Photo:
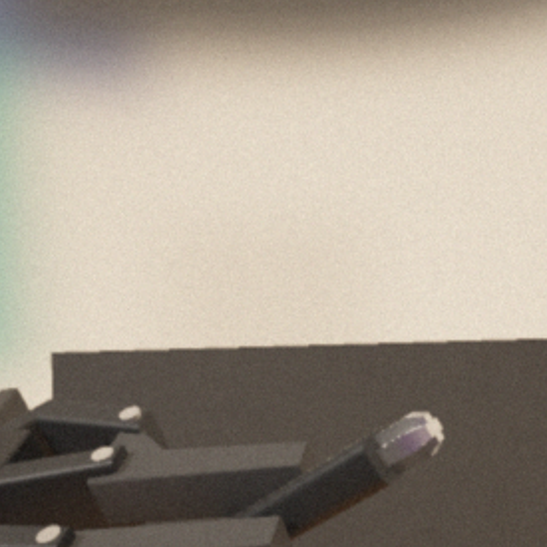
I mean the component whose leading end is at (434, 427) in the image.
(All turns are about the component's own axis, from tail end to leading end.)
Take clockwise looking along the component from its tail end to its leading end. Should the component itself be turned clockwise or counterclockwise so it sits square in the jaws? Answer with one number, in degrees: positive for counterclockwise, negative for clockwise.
-24
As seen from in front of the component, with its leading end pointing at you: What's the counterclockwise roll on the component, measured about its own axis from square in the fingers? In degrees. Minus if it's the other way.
-24
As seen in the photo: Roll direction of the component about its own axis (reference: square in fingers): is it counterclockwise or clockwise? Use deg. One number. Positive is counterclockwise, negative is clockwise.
-24
